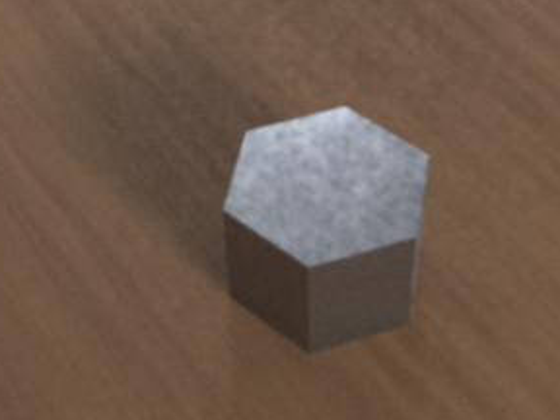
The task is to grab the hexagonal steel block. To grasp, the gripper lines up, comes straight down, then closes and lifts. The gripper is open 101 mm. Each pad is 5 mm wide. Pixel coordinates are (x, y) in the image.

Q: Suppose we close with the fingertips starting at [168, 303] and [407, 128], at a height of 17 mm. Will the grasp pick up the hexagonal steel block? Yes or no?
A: Yes
